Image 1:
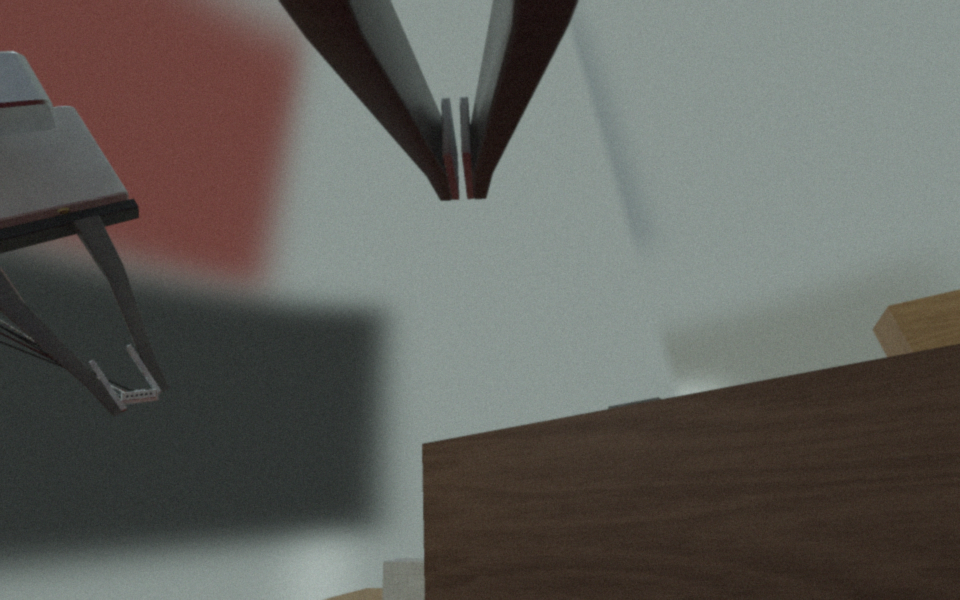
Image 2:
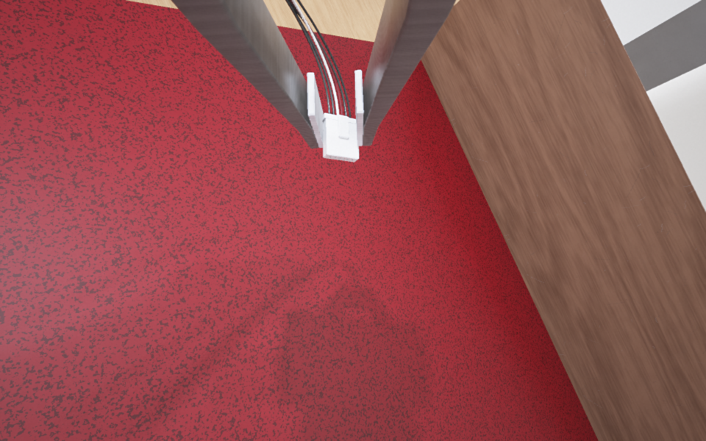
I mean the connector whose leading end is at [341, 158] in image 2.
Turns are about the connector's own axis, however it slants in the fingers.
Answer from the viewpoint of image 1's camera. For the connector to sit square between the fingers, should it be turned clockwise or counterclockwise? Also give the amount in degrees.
counterclockwise, 26°
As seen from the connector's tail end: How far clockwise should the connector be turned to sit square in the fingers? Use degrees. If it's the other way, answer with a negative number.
26
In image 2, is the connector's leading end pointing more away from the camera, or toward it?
toward
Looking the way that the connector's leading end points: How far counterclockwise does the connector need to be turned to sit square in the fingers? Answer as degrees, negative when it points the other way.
-26
